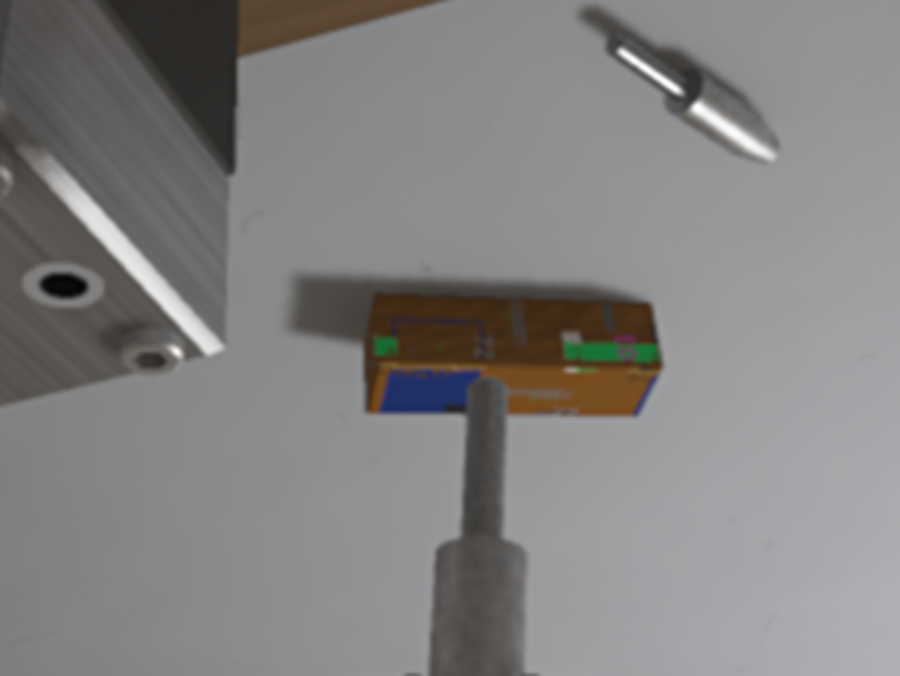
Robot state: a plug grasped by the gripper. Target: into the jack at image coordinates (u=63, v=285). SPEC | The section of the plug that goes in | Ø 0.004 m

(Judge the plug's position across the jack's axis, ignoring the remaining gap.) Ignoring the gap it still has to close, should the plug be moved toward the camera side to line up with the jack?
Yes
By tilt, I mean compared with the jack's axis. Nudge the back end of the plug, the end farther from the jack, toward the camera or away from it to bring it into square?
Toward the camera
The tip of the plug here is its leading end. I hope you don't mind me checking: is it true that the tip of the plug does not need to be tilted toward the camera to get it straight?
Yes
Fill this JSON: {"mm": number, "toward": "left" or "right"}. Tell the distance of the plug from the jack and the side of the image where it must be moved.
{"mm": 40.5, "toward": "left"}
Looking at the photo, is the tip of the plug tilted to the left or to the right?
To the right.
